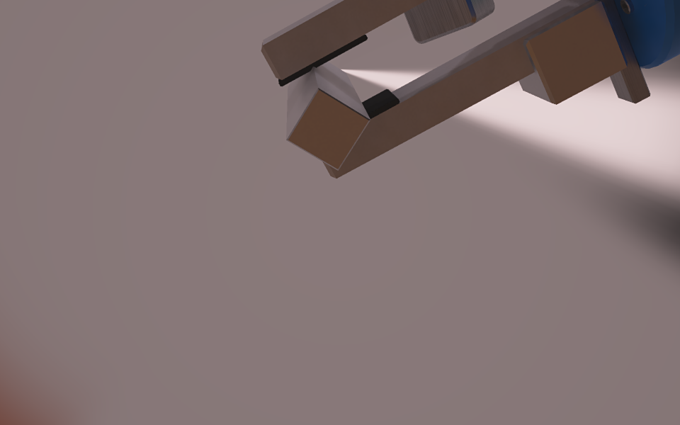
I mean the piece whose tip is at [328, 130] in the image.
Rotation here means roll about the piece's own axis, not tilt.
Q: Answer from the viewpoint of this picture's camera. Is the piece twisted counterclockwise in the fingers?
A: yes

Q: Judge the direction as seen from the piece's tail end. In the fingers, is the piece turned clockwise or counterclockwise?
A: clockwise
